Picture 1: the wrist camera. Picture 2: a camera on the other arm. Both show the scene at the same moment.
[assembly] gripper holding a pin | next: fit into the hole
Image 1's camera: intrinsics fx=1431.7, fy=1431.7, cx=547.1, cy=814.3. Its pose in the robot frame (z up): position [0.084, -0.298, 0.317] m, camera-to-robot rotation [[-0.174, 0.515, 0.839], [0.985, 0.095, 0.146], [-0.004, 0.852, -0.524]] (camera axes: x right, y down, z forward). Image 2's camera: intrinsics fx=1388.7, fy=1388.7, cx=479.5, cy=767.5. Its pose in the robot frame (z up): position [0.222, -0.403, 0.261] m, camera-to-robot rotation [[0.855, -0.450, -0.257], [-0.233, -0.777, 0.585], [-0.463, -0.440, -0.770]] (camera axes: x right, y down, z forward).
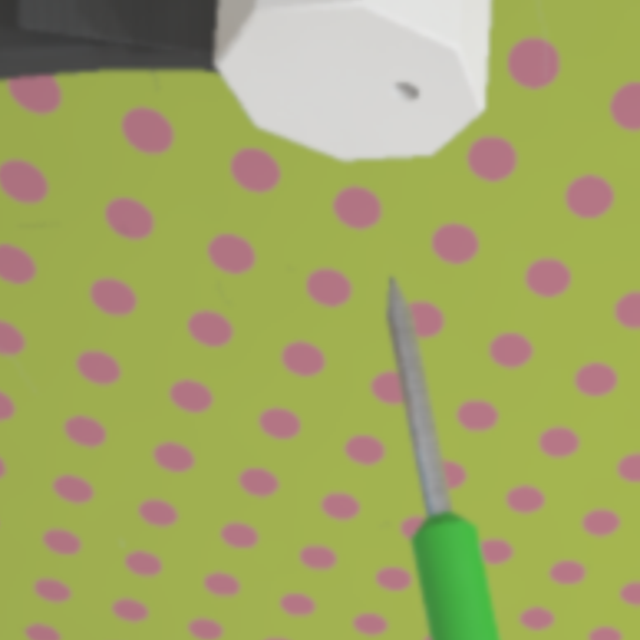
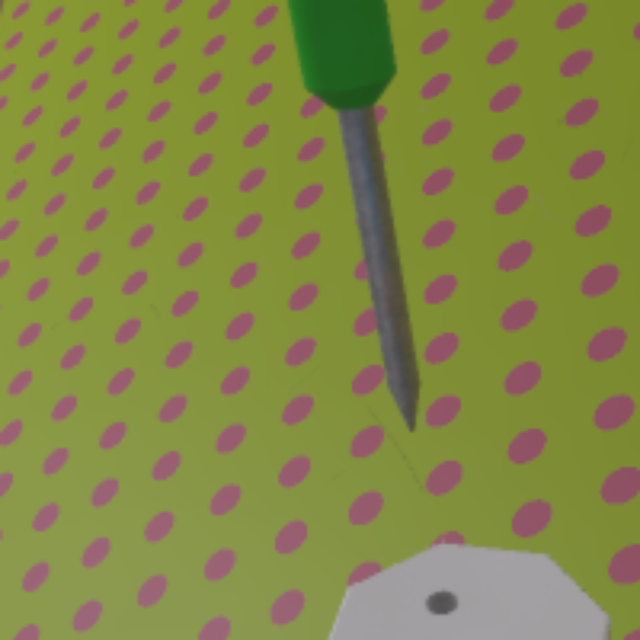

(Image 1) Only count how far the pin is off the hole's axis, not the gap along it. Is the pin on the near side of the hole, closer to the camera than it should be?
Yes
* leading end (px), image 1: [391, 277]
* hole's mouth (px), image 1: [404, 91]
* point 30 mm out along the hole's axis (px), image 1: [388, 331]
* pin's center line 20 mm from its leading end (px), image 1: [424, 439]
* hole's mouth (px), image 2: [442, 602]
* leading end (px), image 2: [412, 431]
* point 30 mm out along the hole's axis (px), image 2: [419, 375]
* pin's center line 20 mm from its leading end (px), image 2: [375, 219]
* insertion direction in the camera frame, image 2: [0.05, 0.61, 0.79]
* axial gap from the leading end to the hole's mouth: 23.9 mm
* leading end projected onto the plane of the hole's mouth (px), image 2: [431, 605]
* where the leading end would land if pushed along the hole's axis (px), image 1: [403, 85]

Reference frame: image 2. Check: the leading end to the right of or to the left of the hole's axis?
left
